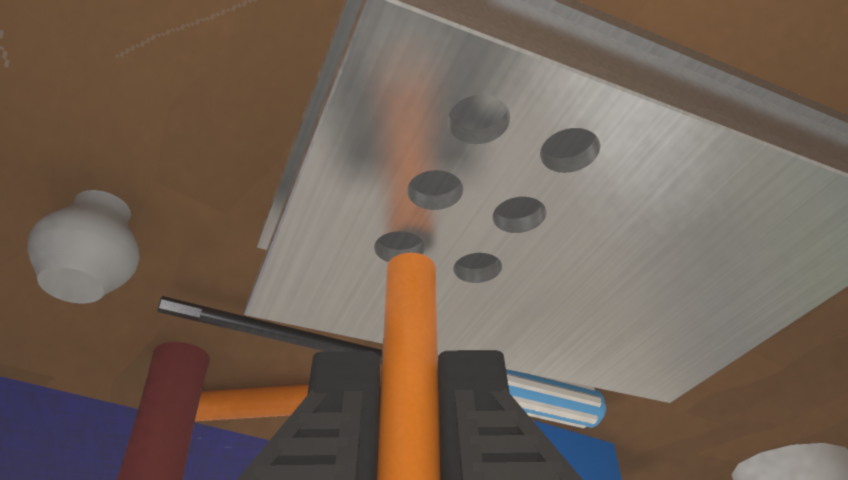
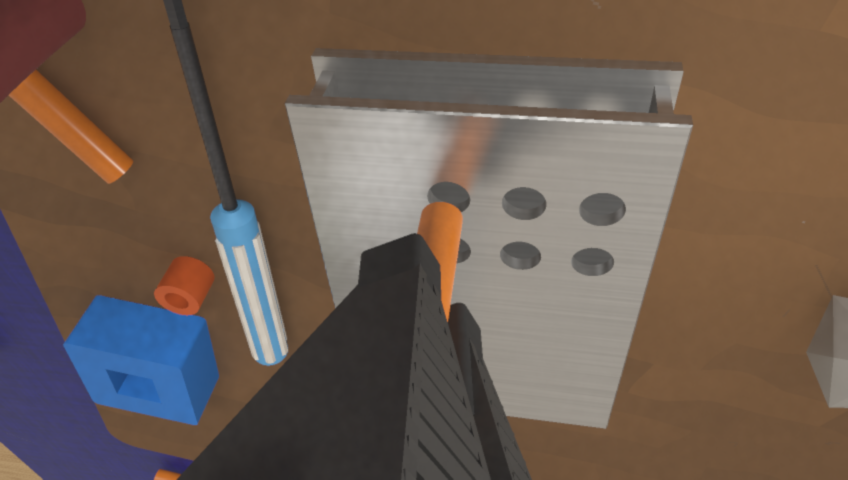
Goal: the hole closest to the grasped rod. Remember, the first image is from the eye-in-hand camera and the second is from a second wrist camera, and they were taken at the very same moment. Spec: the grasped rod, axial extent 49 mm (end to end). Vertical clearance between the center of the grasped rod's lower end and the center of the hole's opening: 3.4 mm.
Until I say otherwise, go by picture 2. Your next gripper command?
Swing the grasped rod's rear end 2° away from the camera, pivoting on its tip. Shift the grasped rod 1 mm right and 3 mm toward the camera. Then guide it straight in.
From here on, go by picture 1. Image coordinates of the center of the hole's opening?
(399, 248)
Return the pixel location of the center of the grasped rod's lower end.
(411, 269)
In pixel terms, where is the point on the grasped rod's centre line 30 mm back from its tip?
(409, 416)
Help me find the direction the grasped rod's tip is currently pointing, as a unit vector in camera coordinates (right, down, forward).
[0.00, -0.73, 0.68]
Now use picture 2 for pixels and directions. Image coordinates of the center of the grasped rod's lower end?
(441, 217)
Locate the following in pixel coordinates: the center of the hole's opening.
(448, 198)
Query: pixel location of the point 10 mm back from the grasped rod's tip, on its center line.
(435, 249)
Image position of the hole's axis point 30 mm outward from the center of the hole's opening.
(424, 304)
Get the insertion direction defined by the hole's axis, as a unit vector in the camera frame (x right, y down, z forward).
[0.17, -0.71, 0.68]
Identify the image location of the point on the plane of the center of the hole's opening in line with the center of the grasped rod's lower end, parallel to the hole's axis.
(444, 207)
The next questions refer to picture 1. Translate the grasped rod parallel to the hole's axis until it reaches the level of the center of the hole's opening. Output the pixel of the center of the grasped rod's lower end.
(411, 255)
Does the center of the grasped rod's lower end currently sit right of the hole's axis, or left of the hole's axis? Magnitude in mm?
right, 2 mm
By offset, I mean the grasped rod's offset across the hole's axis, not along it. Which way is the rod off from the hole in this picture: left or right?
right
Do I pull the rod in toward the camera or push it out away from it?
Pull it in toward the camera, 2 mm.
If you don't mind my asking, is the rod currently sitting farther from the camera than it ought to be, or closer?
farther
